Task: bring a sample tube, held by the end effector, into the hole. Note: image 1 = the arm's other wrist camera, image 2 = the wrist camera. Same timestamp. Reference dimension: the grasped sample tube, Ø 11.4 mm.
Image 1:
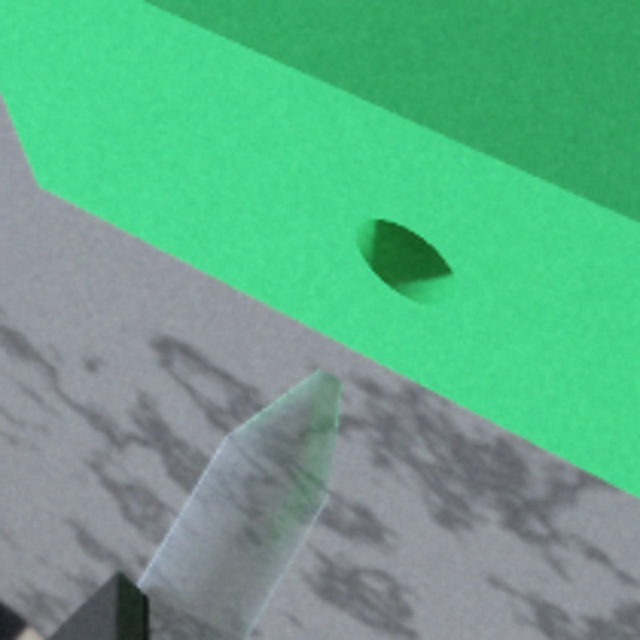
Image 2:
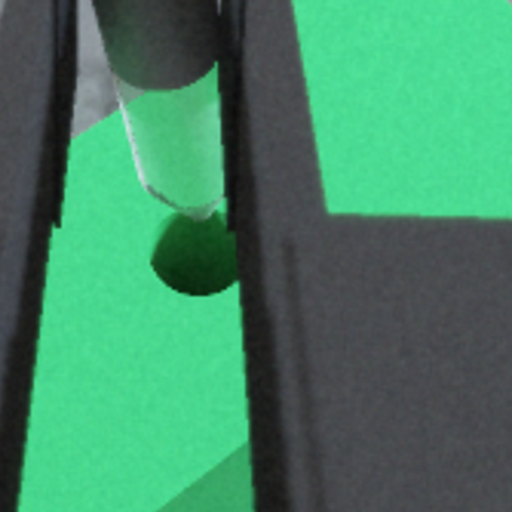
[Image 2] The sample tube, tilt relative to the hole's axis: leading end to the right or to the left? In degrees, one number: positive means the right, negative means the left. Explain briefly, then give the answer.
Leading end at [200, 209]
30 mm back along its center line: [166, 52]
If it were straight, that would be at [204, 53]
The difference has a component of 38.3 px to the left
At about 10.28 px/mm, that's 38.3 / 10.28 = 3.7 mm
Its tail end leans asin(3.7 / 30) = 7° that way, so its leading end points to the right
Answer: +7
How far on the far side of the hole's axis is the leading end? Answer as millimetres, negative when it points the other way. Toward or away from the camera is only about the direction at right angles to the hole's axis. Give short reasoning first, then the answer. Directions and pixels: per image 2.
Image 2: leading end at [200, 209], hole at [198, 250]
Image 1: leading end at [329, 379], hole at [406, 263]
Let g be the gap along the axis, d the offset away from image 2's camera, and s the offset to the right in image 2
s ≈ 0.1 mm
In image 2 it looks 4.5 mm out along the axis: 0.47 g + 0.88 d = 4.5
In image 1 it looks 12.6 mm out along the axis: 0.89 g + 0.44 d - 0.13 s = 12.6
Solving: g = 15.8 mm, d = -3.3 mm
Answer: -3.3
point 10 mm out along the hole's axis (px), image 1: [348, 338]
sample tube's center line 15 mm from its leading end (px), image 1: [251, 510]
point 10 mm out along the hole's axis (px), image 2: [199, 208]
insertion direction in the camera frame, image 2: [0.01, 0.63, 0.78]
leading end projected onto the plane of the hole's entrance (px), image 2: [198, 277]
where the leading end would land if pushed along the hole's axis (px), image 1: [423, 256]
